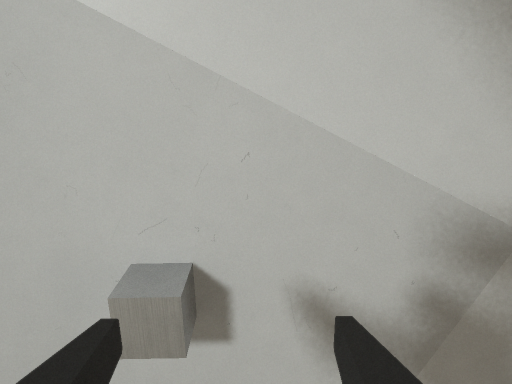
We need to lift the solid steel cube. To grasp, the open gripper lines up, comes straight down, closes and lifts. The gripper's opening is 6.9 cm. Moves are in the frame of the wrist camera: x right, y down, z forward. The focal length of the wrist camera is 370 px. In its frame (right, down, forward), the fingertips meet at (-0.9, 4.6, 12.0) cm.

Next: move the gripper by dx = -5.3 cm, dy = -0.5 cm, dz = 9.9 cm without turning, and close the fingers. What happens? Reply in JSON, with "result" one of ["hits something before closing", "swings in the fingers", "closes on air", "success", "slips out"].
{"result": "closes on air"}

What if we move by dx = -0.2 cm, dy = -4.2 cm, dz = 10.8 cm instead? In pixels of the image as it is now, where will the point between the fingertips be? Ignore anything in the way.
(238, 197)

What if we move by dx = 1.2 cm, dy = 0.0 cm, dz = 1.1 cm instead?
(264, 321)
